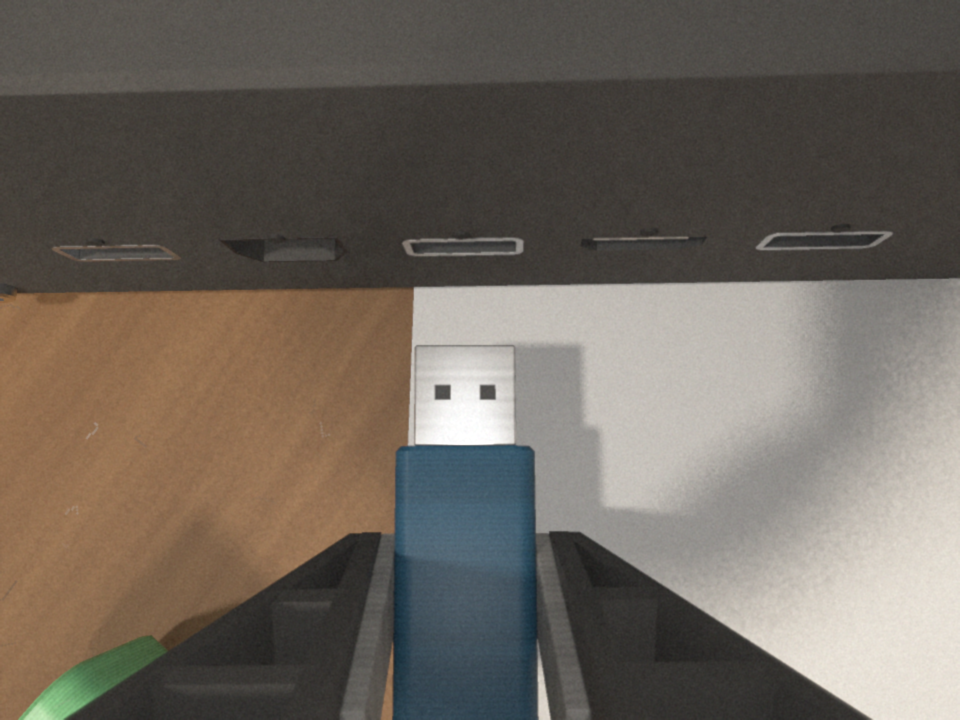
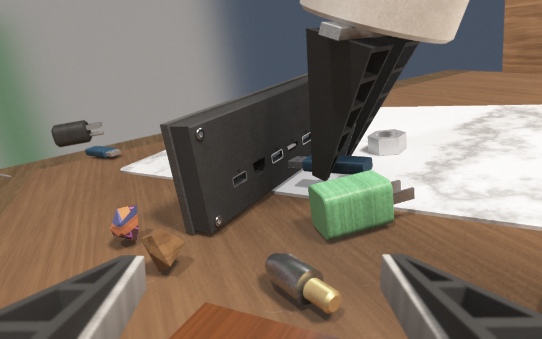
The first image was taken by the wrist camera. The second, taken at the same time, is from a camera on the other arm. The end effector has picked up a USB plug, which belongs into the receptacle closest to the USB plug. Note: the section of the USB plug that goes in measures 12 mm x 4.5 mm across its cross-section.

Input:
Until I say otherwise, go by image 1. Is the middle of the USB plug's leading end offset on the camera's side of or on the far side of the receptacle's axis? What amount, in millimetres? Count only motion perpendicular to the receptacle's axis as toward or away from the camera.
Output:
3.3 mm to the far side

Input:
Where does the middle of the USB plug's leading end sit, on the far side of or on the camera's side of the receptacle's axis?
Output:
far side

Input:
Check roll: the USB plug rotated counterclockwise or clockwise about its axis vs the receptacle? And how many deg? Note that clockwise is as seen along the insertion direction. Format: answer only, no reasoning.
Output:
3° clockwise
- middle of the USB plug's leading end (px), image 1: (465, 347)
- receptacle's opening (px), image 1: (463, 247)
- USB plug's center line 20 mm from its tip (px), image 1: (465, 515)
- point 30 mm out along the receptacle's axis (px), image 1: (464, 501)
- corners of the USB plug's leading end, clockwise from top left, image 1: (414, 344), (515, 344), (513, 350), (416, 350)
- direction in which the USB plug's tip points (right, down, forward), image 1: [0.00, -0.99, 0.15]
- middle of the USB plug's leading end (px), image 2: (292, 161)
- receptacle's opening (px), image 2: (277, 156)
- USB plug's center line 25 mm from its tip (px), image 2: (326, 163)
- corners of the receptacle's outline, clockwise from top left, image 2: (271, 155), (281, 149), (282, 156), (272, 162)
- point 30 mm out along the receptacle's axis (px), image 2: (316, 158)
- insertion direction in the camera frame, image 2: [-0.82, -0.07, 0.56]
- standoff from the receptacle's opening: 11.6 mm
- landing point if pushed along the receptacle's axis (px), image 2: (278, 160)
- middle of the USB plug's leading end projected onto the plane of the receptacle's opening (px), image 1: (464, 254)
